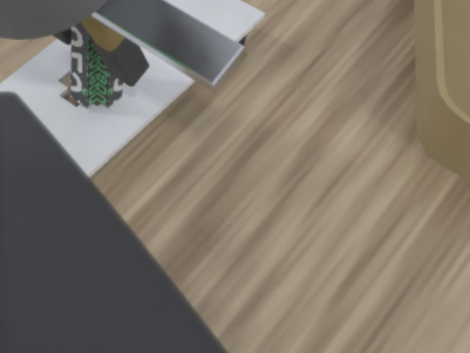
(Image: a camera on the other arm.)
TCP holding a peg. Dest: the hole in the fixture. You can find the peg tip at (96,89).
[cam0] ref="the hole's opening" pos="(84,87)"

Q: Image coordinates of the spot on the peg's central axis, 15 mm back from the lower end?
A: (97,58)
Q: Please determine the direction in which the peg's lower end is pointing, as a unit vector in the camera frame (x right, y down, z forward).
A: [0.05, 0.68, 0.73]
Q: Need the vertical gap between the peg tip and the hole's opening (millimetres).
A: 2 mm
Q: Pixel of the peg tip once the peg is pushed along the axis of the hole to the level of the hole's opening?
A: (95,92)
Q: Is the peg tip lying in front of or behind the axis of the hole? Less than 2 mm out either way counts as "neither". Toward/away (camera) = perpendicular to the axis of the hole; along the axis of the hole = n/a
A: In front
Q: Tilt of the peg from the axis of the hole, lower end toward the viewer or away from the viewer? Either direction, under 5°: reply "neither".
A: neither
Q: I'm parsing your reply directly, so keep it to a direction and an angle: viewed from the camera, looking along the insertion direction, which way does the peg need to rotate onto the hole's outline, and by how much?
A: counterclockwise 3°
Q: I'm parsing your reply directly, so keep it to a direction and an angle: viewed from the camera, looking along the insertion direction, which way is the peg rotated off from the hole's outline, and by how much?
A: clockwise 3°
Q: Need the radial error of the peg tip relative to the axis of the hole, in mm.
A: 5 mm
